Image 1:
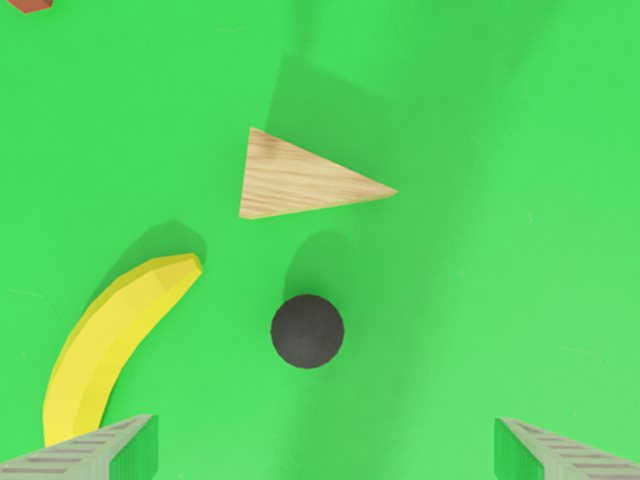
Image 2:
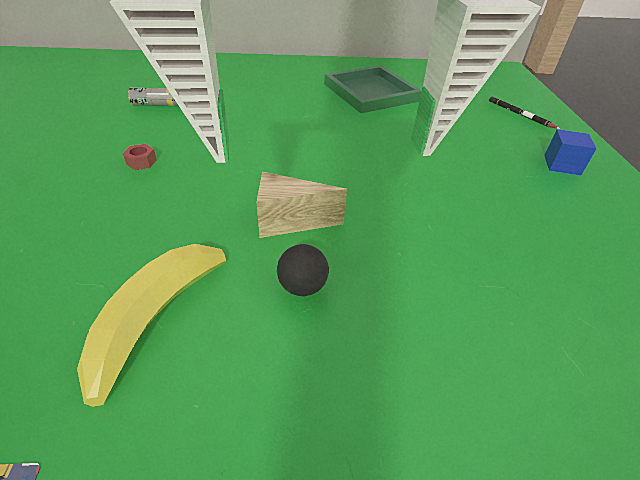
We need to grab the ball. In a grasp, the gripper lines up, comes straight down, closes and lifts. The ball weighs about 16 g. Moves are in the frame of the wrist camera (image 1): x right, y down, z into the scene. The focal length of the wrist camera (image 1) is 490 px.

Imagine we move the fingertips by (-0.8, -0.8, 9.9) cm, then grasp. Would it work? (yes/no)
yes

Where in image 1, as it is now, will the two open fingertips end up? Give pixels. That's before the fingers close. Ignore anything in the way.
(209, 342) and (405, 344)
